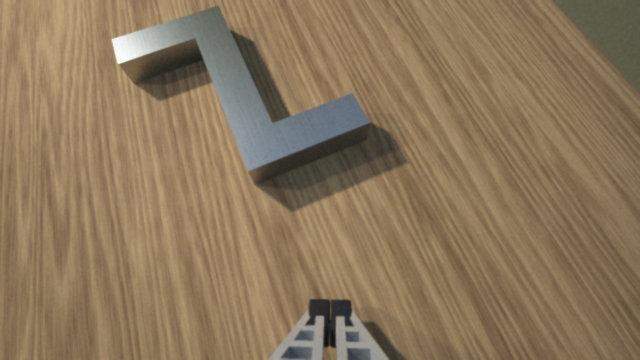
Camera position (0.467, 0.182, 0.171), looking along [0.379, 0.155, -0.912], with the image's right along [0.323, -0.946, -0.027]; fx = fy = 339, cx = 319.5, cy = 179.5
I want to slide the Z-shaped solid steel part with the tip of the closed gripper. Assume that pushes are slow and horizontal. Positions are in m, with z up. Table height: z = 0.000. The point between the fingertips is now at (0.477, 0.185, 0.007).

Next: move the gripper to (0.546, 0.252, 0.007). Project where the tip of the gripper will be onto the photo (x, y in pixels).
(254, 141)

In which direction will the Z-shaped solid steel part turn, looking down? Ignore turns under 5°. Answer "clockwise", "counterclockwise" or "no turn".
no turn

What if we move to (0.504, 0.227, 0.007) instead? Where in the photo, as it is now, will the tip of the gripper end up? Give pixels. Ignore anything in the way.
(267, 223)
